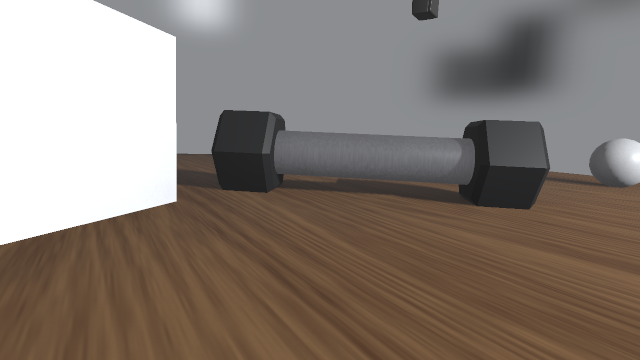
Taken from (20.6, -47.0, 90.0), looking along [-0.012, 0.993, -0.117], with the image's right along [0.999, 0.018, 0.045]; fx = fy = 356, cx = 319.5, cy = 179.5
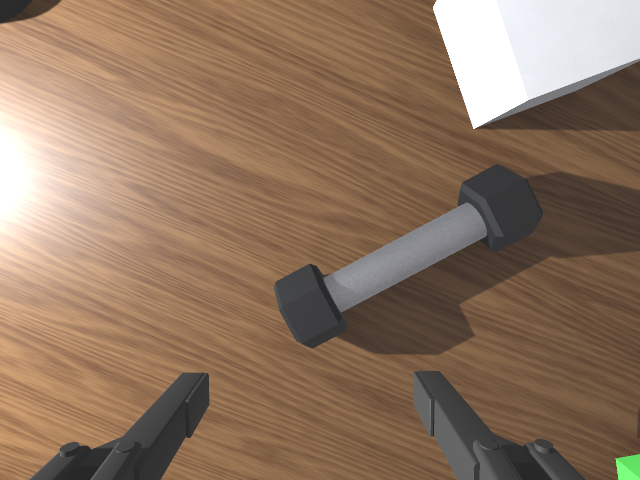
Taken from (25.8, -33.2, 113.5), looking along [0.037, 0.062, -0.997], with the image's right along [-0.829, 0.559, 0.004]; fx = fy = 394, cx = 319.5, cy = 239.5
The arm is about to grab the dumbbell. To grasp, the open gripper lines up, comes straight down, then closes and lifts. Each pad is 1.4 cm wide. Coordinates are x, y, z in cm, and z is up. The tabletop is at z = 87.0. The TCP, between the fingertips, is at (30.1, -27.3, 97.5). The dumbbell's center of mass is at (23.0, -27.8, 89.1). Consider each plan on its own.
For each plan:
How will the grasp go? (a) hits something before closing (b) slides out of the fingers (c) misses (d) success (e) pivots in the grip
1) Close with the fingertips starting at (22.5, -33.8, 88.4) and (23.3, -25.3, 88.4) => d
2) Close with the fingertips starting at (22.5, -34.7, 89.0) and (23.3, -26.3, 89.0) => d
